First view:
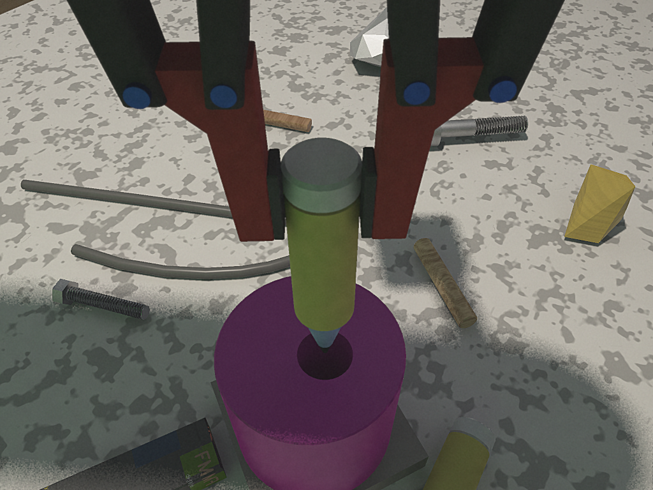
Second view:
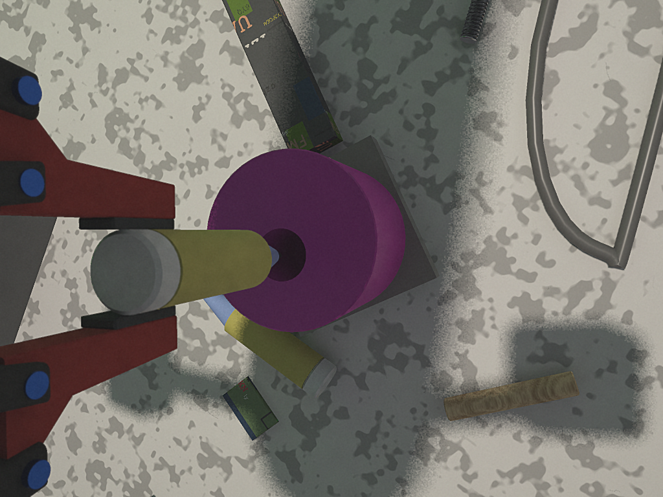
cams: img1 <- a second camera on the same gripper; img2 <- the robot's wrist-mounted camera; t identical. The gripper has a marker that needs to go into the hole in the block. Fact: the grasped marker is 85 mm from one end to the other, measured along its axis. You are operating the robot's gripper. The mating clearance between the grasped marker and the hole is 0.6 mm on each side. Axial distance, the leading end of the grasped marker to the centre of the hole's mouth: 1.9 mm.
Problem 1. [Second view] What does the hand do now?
It's lined up and straight, so push it straight in.
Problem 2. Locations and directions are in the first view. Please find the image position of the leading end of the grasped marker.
(325, 350)
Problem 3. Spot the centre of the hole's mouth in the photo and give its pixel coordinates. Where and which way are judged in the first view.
(324, 354)
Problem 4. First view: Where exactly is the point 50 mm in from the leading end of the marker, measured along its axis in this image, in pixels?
(323, 259)
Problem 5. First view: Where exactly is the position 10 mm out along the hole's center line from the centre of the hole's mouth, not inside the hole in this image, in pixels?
(324, 339)
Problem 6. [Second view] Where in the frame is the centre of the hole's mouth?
(281, 254)
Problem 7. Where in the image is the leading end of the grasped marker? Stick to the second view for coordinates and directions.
(279, 255)
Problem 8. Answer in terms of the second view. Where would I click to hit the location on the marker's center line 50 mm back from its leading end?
(208, 263)
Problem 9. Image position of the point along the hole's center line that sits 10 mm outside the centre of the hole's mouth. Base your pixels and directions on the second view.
(270, 256)
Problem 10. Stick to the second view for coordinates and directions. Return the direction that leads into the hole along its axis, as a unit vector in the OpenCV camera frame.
[0.30, -0.03, 0.95]
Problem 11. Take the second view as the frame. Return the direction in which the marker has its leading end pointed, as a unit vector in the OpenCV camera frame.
[0.30, -0.03, 0.95]
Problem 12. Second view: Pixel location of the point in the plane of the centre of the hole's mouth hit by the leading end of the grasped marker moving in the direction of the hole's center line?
(281, 255)
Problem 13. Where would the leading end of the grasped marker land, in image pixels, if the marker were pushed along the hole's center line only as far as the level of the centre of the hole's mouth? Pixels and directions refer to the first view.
(325, 353)
